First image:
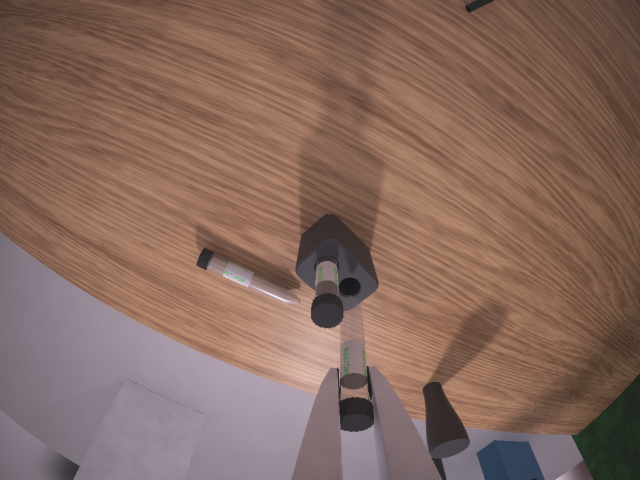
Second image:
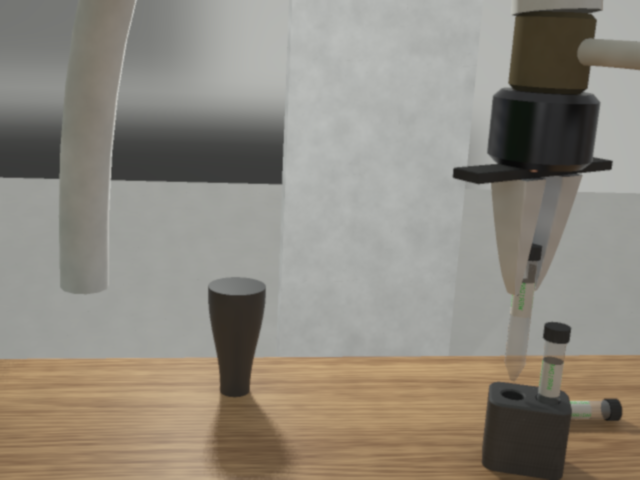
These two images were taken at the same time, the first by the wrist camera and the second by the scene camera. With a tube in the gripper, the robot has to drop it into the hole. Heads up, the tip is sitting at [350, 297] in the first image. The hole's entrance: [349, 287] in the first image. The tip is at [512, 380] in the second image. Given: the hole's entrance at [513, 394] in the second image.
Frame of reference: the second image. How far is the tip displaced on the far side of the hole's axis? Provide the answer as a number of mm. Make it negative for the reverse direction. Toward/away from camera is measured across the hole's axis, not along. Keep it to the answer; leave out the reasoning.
1
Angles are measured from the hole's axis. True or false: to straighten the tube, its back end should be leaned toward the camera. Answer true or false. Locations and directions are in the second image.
true
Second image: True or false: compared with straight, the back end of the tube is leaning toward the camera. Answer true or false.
false
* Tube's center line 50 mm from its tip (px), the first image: [353, 360]
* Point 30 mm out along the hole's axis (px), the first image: [353, 317]
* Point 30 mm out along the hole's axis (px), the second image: [518, 348]
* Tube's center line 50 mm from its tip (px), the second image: [522, 301]
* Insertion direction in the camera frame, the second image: [-0.05, 0.97, 0.25]
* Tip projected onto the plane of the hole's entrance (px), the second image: [511, 393]
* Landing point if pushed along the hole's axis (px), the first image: [349, 289]
